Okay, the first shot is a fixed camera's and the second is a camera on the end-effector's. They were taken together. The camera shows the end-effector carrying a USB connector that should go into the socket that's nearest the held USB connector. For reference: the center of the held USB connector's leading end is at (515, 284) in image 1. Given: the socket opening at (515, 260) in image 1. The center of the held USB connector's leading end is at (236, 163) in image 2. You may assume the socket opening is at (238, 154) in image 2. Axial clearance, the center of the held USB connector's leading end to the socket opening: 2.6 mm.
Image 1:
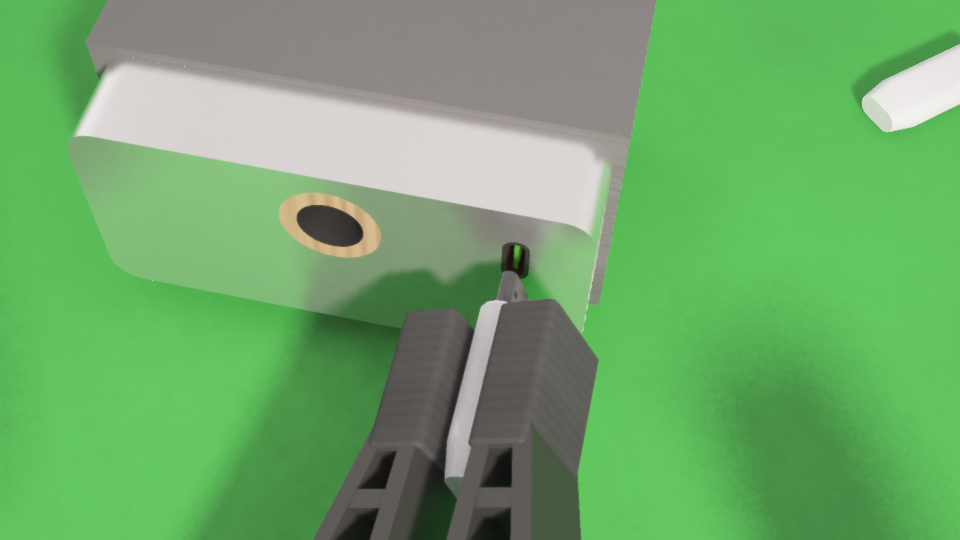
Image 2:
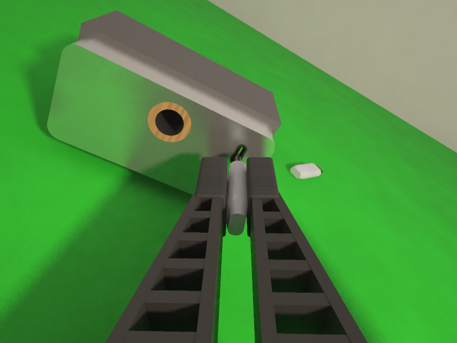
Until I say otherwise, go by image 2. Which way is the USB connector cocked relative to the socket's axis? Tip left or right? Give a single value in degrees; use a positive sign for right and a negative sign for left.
0

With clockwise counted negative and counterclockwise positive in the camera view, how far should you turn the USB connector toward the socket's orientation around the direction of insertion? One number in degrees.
-20°

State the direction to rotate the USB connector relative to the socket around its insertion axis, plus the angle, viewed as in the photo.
clockwise, 20°

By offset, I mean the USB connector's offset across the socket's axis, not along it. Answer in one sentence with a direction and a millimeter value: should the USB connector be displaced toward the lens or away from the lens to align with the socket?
It should be displaced 2.8 mm toward the lens.

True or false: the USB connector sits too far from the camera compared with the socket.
True

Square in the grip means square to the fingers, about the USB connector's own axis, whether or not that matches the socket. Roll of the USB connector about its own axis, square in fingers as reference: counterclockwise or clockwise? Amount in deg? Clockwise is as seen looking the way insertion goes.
Clockwise, 8°

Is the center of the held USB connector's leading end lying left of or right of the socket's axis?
Left

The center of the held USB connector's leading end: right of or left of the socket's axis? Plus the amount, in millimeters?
Left, 0.7 mm
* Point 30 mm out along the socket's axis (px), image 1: (476, 424)
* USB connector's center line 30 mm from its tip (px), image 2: (236, 210)
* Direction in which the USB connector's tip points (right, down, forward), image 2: [0.02, -0.55, 0.84]
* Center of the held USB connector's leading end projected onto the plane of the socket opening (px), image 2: (236, 160)
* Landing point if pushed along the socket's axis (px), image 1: (518, 271)

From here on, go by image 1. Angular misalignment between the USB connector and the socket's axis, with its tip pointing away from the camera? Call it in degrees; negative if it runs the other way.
0

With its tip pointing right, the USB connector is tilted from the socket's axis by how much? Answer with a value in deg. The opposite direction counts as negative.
0

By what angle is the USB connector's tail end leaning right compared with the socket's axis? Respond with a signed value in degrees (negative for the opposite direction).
0

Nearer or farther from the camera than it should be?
farther
